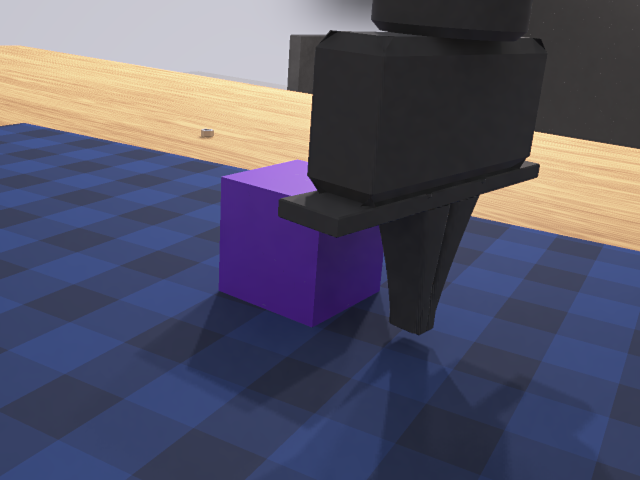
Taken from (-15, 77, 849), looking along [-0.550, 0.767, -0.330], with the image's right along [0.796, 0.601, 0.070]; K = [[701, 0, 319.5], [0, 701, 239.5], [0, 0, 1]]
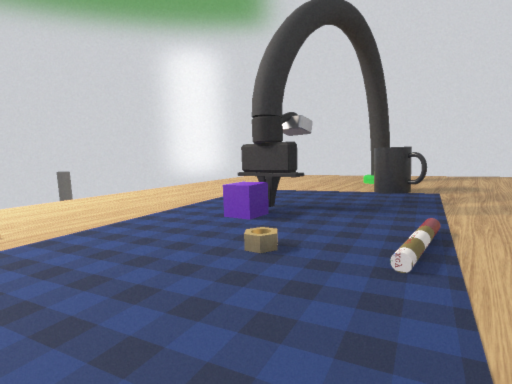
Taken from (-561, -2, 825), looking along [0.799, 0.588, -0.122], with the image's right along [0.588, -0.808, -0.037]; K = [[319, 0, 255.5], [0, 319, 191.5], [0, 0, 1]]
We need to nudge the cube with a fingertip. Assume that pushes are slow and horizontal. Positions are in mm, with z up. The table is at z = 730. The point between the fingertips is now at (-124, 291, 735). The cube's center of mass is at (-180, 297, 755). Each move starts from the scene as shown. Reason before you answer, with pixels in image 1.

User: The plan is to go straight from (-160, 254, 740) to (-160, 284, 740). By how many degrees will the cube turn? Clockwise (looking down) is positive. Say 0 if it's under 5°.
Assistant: Center of mass: (304, 236)
Path: (272, 315) to (322, 291)
Looking along the push, its line passes 20 mm right of the center of mass.
Pushing on the right turns it counterclockwise.
Answer: -27

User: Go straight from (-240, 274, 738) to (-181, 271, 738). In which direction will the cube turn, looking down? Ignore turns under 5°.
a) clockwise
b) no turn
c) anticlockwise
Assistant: Center of mass: (304, 236)
Path: (164, 248) to (261, 288)
Looking along the push, its line passes 25 mm right of the center of mass.
Pushing on the right turns it counterclockwise.
Answer: c

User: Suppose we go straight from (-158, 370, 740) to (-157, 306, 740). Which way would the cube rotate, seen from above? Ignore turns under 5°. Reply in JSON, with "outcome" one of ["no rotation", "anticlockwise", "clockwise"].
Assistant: Center of mass: (304, 236)
Path: (432, 244) to (360, 280)
Looking along the push, its line passes 24 mm left of the center of mass.
Pushing on the left turns it clockwise.
Answer: {"outcome": "clockwise"}

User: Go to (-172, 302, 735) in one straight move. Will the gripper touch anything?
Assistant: Path of the gripper's tip: (410, 325) to (323, 281)
Height above the table: 5 mm to 5 mm
After 20 mm, a finger hits the cube at (338, 198).
Answer: Yes.

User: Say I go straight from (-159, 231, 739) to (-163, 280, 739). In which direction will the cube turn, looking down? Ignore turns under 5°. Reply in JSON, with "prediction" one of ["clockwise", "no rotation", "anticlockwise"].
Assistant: Center of mass: (304, 236)
Path: (231, 339) to (310, 293)
Looking along the push, its line passes 16 mm right of the center of mass.
Pushing on the right turns it counterclockwise.
Answer: {"prediction": "anticlockwise"}
